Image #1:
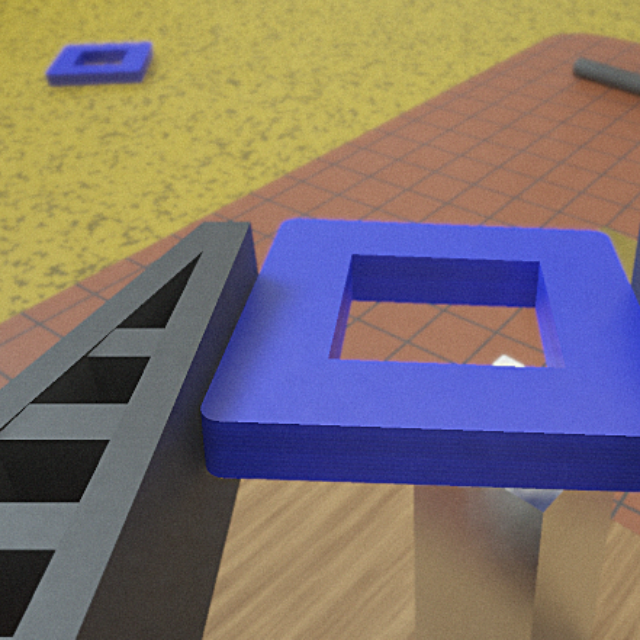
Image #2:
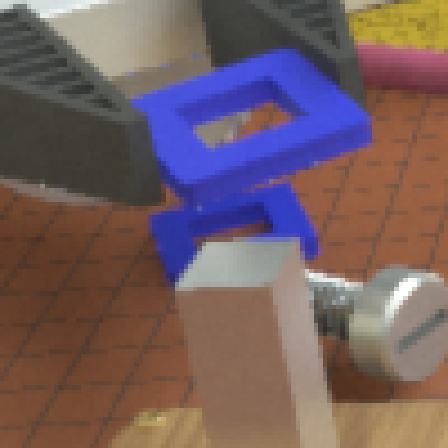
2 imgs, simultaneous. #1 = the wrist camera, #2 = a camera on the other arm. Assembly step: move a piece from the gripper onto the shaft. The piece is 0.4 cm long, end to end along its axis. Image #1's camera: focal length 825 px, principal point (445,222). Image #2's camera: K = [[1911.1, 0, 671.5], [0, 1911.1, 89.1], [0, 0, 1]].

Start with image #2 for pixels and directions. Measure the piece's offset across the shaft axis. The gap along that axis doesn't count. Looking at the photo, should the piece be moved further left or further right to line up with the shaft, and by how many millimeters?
Further left, 4.6 mm

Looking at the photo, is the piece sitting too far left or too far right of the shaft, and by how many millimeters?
Too far right, 4.6 mm

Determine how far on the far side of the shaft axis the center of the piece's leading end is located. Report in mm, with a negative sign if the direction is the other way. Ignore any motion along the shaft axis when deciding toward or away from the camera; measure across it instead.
+10.0

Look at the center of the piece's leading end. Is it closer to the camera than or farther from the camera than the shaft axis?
farther

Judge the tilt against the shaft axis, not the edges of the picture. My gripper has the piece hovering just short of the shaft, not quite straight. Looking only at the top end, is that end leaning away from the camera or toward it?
Toward the camera.

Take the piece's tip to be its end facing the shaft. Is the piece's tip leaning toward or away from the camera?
It's leaning away from the camera.

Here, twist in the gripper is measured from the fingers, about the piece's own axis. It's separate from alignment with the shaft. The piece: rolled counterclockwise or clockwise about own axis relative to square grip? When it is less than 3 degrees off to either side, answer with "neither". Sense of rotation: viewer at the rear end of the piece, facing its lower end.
neither
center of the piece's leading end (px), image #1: (443,355)
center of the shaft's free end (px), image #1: (521,425)
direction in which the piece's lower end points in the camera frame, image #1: [-0.05, 0.91, 0.40]
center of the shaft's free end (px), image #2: (237,262)
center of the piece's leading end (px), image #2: (245,137)
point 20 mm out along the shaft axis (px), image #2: (211,136)
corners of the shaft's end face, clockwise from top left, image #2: (206,241), (298,238), (270,285), (173,288)
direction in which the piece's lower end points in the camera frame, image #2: [0.06, 0.87, 0.49]
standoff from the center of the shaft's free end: 14.9 mm
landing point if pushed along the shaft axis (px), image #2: (263,227)
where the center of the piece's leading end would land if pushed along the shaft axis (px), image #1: (442,494)

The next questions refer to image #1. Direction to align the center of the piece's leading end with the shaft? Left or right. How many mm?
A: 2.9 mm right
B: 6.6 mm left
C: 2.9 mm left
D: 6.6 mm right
D

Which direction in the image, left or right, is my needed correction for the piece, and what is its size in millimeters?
Right, 6.6 mm

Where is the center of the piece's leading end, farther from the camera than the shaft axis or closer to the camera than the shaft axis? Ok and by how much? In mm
closer, 8.7 mm

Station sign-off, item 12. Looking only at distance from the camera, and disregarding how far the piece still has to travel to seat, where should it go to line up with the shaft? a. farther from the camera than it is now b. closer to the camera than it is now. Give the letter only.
a
